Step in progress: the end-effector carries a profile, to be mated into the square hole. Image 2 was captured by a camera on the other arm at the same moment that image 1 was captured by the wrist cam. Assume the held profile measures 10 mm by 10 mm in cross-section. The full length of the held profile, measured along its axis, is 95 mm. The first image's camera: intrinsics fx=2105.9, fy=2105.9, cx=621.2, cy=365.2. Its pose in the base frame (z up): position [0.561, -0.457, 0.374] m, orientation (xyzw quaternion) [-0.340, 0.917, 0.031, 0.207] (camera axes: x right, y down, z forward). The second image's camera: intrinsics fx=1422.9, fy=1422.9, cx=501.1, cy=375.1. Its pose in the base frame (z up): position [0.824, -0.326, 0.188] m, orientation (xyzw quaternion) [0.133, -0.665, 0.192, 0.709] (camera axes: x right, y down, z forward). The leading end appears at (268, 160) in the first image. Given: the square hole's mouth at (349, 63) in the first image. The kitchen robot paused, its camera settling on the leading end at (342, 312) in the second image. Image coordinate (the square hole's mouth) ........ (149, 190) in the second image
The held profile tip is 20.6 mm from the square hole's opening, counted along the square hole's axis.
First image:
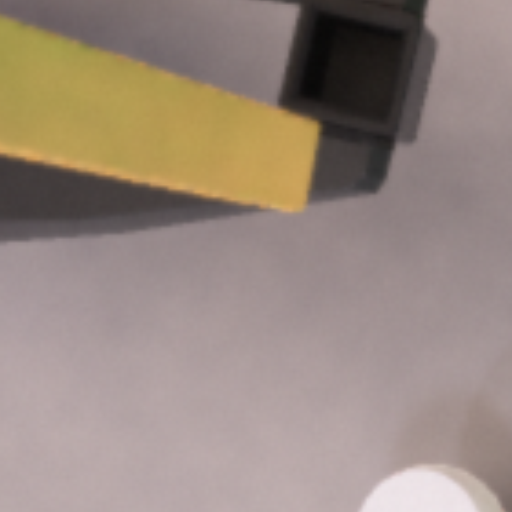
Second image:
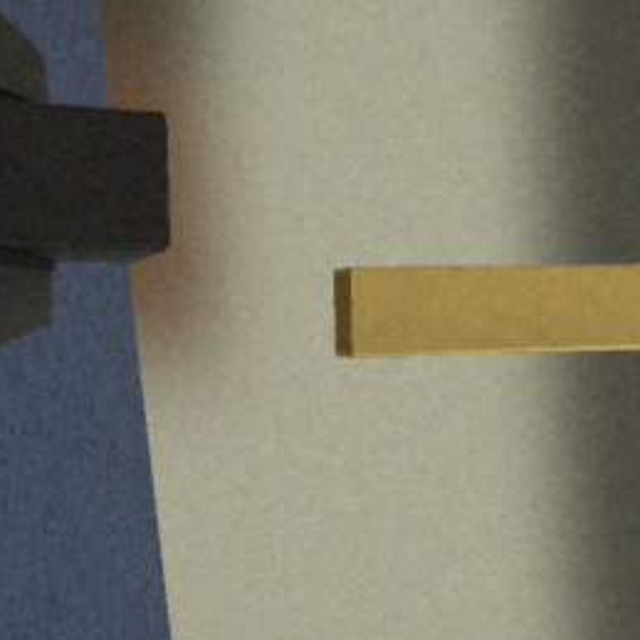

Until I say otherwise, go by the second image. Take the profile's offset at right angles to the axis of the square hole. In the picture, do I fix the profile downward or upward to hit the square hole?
Fix it upward in the picture.
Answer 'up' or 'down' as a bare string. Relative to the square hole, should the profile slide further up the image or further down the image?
up
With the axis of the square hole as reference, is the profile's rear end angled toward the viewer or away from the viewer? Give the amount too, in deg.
Toward, 12.5°
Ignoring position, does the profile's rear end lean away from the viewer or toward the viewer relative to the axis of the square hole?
Toward
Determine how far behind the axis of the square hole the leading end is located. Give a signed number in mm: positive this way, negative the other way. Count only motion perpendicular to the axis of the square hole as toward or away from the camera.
-4.8
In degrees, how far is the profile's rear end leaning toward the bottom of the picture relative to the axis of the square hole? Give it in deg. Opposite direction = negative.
-1.9
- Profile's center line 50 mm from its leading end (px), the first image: (55, 103)
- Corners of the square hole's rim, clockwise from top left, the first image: (316, 8), (403, 30), (383, 116), (296, 95)
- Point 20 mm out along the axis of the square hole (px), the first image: (328, 47)
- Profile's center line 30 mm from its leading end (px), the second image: (592, 307)
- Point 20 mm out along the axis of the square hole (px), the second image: (322, 198)
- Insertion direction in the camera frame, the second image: [-0.86, 0.02, -0.50]
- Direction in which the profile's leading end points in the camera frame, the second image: [-0.95, 0.03, -0.30]
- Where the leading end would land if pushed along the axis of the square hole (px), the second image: (162, 312)
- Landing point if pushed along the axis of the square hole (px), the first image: (296, 166)
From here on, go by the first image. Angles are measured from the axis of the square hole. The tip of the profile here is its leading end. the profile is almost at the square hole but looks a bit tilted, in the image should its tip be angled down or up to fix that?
its tip should be angled up.
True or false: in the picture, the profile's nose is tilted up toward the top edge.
False
